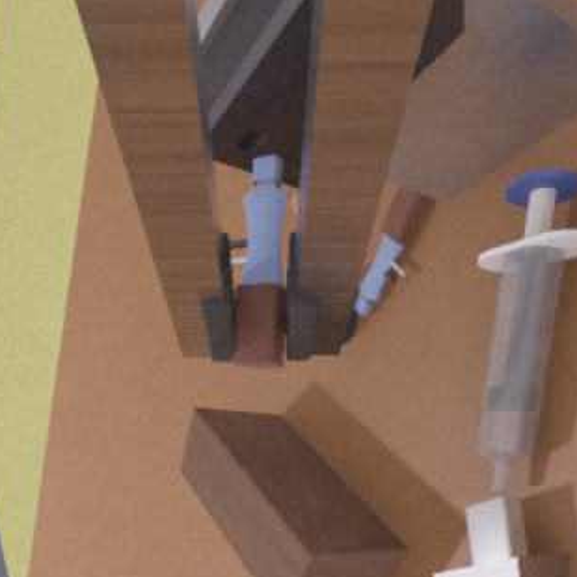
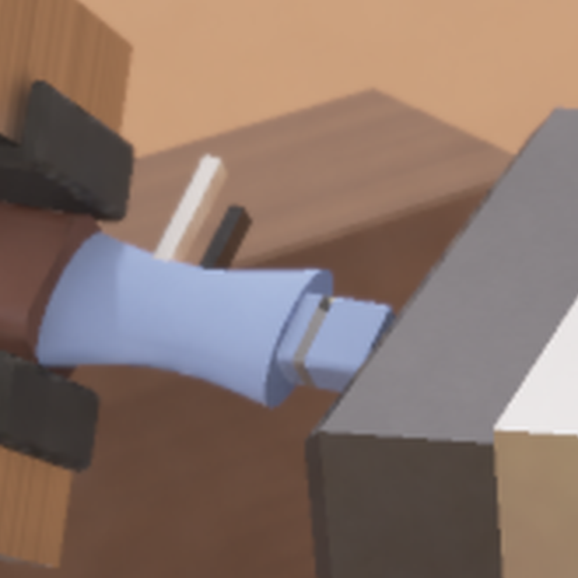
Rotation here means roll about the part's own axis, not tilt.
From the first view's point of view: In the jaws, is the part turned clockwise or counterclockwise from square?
Counterclockwise
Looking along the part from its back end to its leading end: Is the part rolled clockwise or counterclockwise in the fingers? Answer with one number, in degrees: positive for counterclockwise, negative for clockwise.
27.3
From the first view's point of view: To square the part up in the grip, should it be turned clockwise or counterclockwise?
Clockwise
